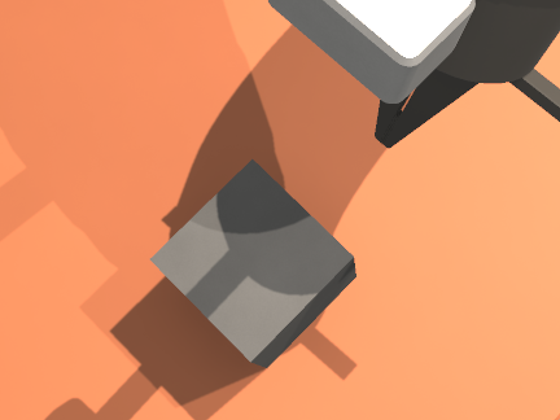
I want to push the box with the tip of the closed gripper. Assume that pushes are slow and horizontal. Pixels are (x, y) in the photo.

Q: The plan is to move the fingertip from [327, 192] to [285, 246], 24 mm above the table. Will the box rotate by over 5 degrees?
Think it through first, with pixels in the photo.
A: In the photo, it goes mostly down.
The center of mass is at [260, 268]. Projected to the push's height, it's at [263, 272].
The push's line passes through the center of mass.
Pushing down, through the center of mass, slides it with almost no turn.
Answer: No.
